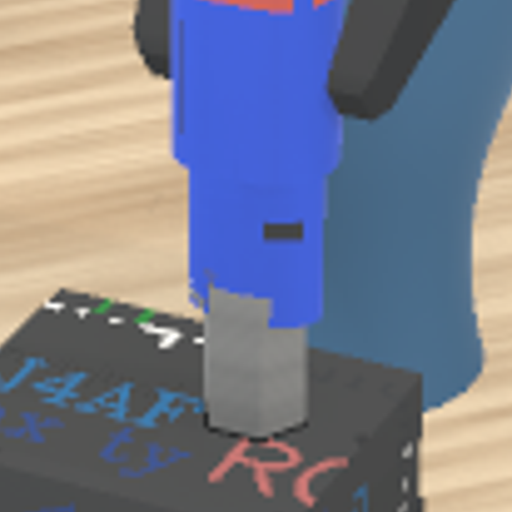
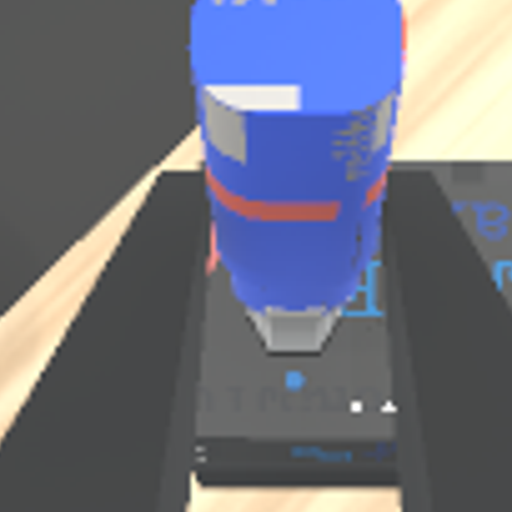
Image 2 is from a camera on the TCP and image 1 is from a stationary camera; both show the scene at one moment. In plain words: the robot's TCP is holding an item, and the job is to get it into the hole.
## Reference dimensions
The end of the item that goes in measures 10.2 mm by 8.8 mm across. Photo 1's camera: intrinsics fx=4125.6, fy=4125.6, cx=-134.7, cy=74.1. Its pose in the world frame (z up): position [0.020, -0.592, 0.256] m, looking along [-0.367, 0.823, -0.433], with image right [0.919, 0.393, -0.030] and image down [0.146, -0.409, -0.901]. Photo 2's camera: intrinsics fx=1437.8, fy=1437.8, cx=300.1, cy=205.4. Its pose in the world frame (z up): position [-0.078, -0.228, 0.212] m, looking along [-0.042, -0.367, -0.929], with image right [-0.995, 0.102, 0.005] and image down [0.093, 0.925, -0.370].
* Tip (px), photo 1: (254, 411)
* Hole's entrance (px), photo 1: (254, 413)
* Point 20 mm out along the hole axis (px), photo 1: (256, 222)
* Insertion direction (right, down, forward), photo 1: [0.03, 0.90, 0.43]
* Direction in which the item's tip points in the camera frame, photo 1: [0.03, 0.90, 0.43]
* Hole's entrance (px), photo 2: (294, 314)
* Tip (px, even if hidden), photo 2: (294, 314)
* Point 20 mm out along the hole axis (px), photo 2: (294, 253)
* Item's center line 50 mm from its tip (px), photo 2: (297, 123)
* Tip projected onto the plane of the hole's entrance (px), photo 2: (294, 315)
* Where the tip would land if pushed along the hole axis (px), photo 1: (254, 413)
